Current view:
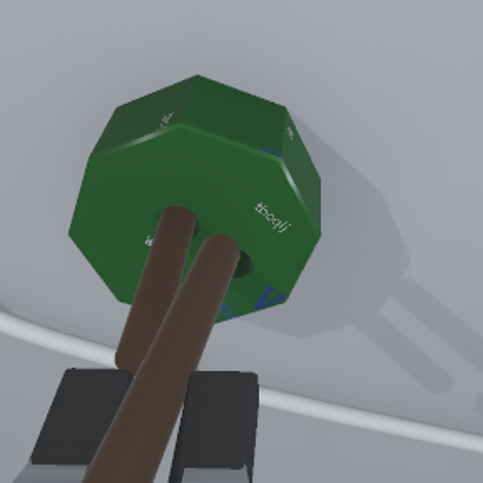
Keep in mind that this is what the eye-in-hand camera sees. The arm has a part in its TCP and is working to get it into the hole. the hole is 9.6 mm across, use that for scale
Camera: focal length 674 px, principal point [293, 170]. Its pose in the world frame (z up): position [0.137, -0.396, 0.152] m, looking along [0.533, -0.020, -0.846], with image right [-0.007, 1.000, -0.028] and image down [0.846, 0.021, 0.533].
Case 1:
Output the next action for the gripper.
Tilt the part's rear end 7° right and 8° away from the camera, pivoting on its tip. Shift the part 3 mm right and 19 mm away from the camera. Then slide it straight in.

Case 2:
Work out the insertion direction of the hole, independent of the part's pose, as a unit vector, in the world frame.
[0.00, 0.00, -1.00]

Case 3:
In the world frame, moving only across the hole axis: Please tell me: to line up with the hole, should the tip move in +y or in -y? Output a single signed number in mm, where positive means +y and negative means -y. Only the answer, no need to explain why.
0

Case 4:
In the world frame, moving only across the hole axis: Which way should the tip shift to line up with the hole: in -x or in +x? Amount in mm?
+x, 19 mm

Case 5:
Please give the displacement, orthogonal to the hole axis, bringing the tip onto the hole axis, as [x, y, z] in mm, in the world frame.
[19.0, -0.3, 0.0]
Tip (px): [220, 252]
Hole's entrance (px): [232, 264]
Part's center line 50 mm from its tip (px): [140, 432]
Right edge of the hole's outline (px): [251, 267]
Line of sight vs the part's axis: 32°
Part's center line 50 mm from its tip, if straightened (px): [178, 474]
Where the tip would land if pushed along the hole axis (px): [230, 200]
